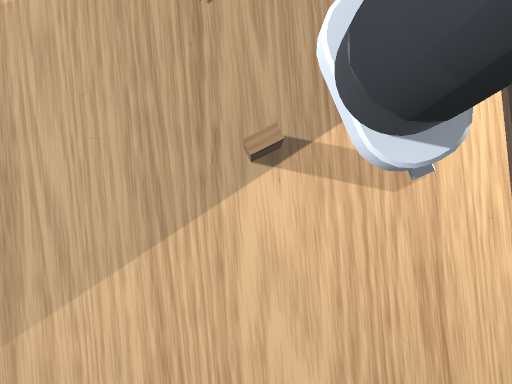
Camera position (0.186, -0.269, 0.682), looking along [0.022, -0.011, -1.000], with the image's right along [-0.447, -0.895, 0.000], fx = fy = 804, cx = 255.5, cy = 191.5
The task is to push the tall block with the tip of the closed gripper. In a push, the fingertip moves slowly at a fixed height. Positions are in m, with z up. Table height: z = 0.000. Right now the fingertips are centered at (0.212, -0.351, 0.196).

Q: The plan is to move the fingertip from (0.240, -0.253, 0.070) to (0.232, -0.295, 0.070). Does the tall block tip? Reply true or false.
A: true
